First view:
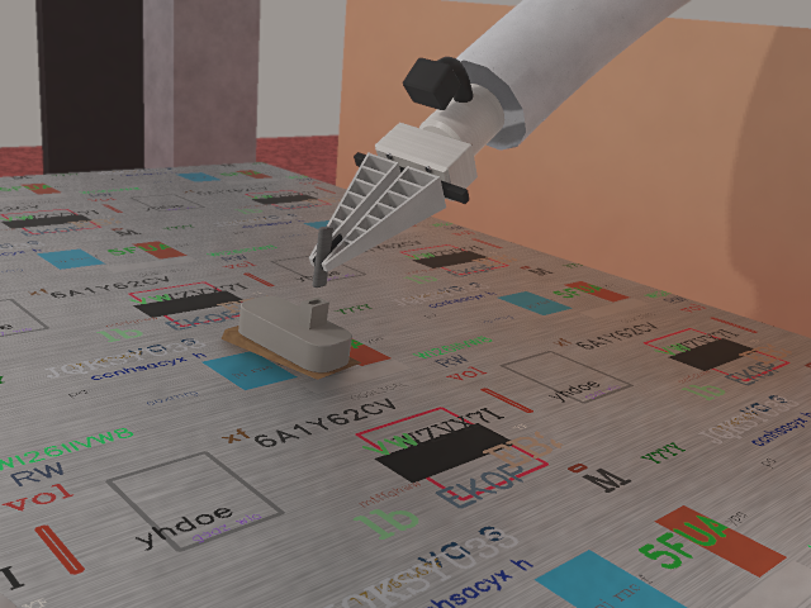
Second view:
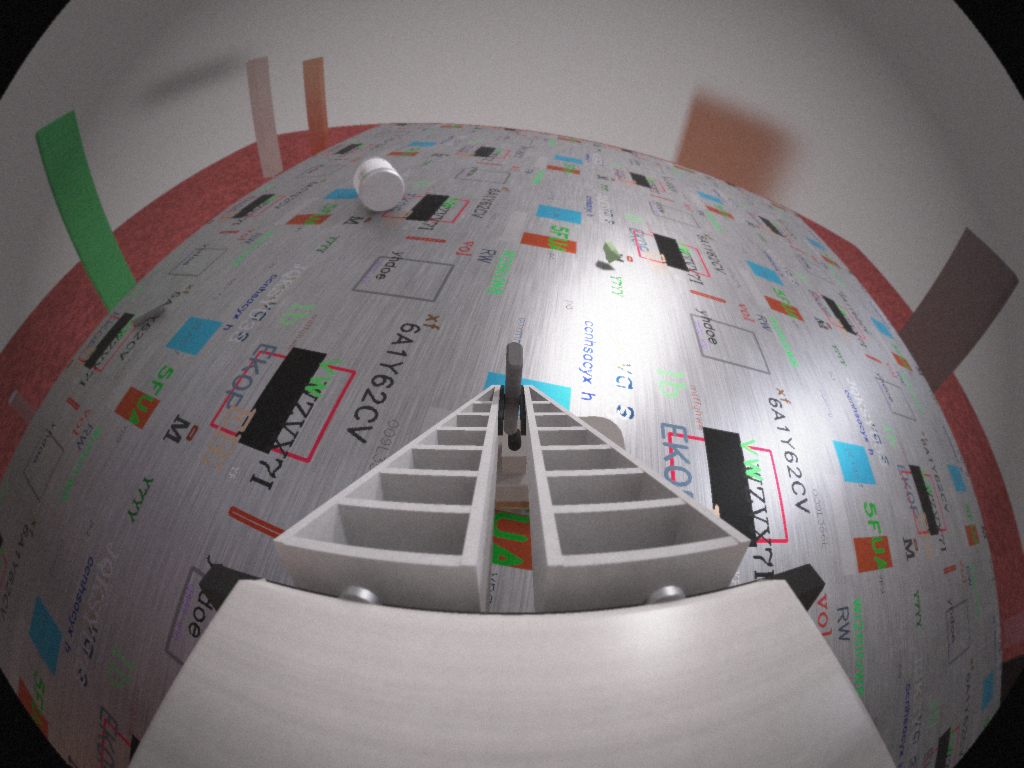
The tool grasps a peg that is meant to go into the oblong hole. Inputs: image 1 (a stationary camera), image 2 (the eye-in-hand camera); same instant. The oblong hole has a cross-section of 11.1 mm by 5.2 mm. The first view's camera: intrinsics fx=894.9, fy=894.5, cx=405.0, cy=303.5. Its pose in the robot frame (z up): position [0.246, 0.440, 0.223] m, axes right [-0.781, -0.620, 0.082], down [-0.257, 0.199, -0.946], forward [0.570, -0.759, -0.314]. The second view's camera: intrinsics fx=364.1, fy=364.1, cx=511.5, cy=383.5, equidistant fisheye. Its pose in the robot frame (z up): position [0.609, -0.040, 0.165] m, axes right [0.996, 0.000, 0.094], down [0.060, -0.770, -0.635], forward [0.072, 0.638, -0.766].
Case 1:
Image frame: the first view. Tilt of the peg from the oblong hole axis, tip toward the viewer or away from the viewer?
toward
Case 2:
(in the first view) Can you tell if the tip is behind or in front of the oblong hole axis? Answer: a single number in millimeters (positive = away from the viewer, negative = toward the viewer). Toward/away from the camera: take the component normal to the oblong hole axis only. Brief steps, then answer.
The first view: tip at (319, 286), oblong hole at (315, 301)
The second view: tip at (510, 423), oblong hole at (514, 439)
Let g be the gap along the axis, d the offset away from the first view's camera, and s the offset to the right in the first view
s ≈ 1.3 mm
In the first view it looks 10.3 mm out along the axis: 0.93 g + 0.38 d = 10.3
In the second view it looks 5.9 mm out along the axis: 0.52 g - 0.64 d - 0.58 s = 5.9
Solving: g = 11.5 mm, d = -1.0 mm
So: -1.0
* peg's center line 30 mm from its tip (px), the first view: (324, 241)
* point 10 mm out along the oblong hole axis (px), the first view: (317, 287)
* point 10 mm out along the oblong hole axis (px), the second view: (514, 425)
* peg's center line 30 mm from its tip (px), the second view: (513, 373)
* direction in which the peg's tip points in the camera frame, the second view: [-0.04, 0.62, 0.79]
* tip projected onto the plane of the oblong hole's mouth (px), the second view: (510, 439)
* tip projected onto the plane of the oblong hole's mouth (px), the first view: (317, 302)
